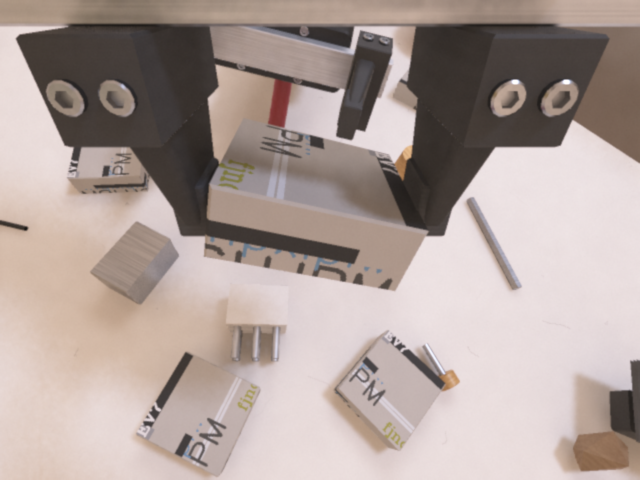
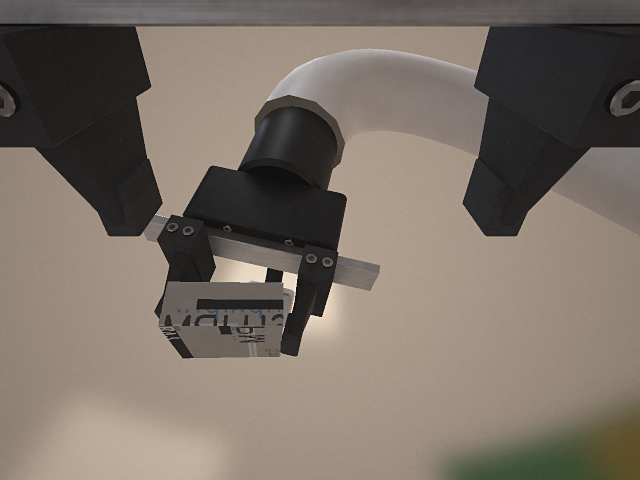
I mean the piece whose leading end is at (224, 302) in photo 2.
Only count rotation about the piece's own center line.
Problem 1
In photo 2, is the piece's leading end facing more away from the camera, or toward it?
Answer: Toward

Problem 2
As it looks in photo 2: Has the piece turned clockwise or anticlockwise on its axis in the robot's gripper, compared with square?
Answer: Anticlockwise

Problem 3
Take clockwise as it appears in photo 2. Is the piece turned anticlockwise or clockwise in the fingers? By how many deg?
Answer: 14° anticlockwise

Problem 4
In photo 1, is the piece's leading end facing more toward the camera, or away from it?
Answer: Away

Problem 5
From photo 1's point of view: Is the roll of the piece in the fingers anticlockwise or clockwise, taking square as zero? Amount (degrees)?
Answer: 14° clockwise
